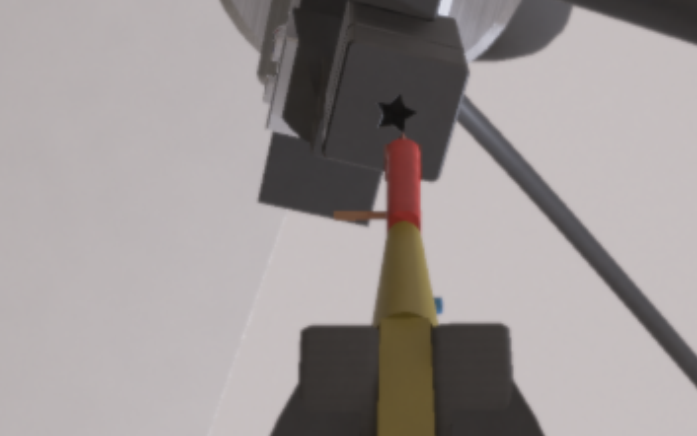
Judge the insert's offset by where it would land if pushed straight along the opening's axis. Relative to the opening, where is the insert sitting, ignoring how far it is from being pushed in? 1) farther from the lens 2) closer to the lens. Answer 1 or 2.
2

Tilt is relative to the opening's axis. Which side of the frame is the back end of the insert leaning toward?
Left

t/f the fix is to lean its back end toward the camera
true

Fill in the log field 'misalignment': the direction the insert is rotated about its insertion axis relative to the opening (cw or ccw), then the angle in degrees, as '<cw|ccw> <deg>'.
ccw 15

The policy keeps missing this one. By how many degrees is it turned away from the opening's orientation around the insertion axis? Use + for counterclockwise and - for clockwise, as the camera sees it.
15°

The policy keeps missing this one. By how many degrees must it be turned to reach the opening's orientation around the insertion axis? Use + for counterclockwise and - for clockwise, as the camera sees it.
-15°
